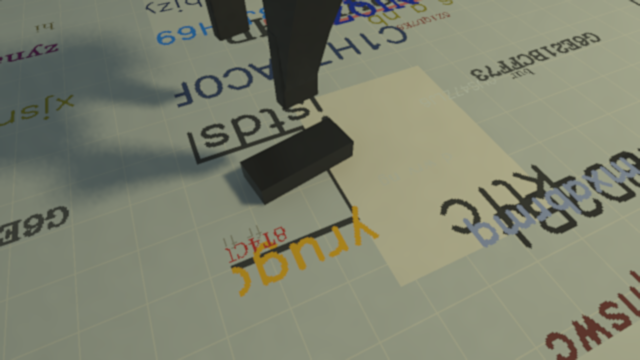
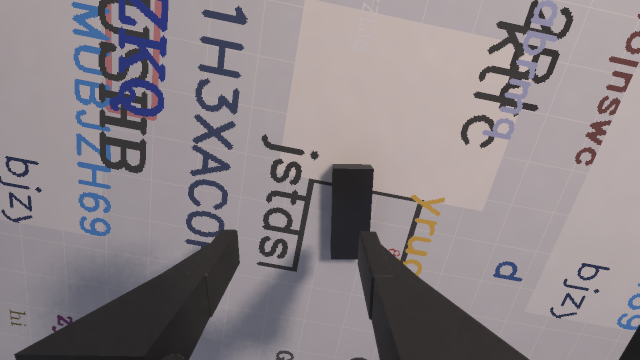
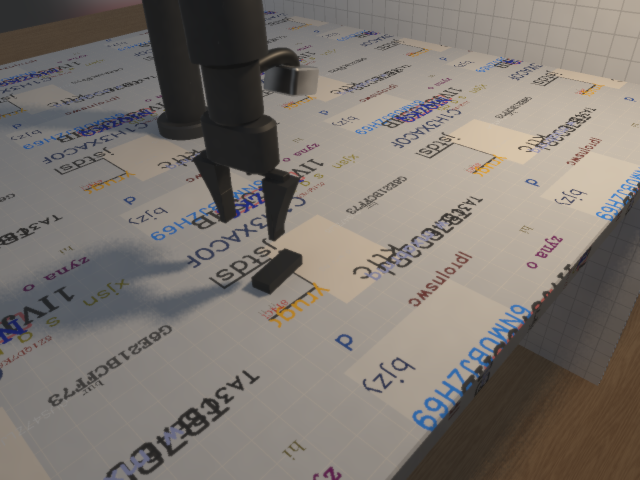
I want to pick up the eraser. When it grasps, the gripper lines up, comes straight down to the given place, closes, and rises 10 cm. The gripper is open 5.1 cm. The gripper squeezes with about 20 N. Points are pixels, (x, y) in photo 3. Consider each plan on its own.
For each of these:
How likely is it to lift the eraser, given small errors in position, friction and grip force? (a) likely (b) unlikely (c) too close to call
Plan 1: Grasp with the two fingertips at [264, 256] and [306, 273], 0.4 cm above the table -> a
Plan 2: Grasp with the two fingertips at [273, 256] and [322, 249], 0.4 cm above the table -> b
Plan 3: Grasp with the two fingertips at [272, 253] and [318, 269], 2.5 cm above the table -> b
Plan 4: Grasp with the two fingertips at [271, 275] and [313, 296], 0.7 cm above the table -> b
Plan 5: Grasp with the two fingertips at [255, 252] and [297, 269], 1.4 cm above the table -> b
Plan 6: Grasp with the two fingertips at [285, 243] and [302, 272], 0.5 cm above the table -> c
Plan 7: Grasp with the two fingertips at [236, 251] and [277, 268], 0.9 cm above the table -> b
